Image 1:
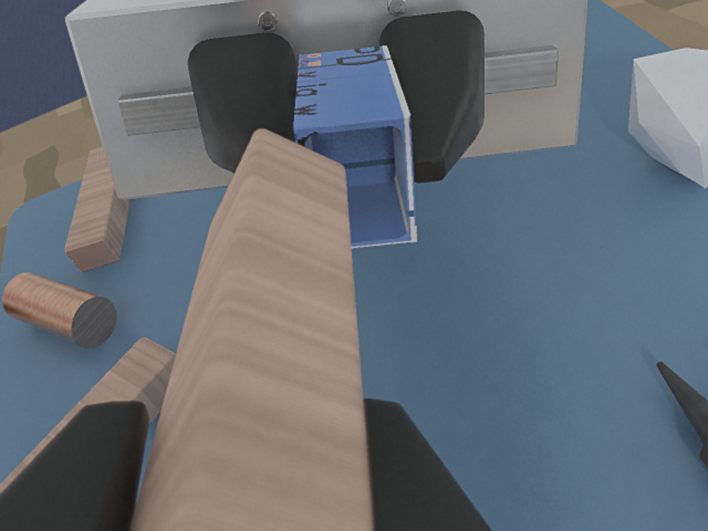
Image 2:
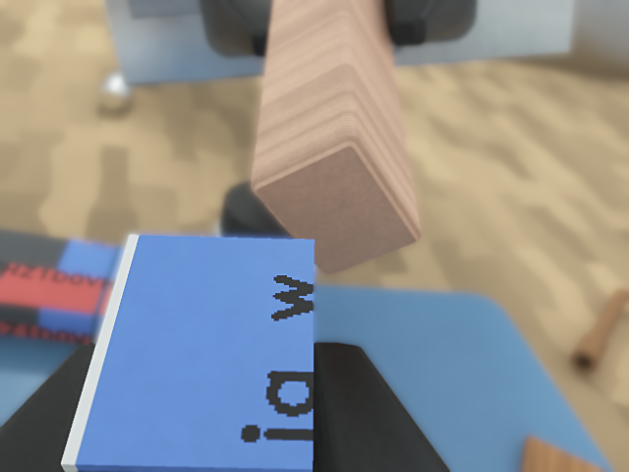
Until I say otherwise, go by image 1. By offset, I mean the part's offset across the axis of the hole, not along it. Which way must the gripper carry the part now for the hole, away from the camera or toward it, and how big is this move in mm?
Away from the camera, 3.8 mm.
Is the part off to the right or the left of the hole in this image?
The left
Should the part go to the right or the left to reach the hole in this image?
The right
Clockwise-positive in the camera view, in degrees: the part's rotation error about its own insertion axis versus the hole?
33°
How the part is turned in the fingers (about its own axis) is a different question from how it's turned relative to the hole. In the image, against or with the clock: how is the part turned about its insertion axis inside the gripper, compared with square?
with the clock
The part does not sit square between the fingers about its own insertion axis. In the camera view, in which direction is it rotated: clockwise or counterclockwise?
Clockwise
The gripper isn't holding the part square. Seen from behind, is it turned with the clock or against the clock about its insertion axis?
It's turned with the clock.
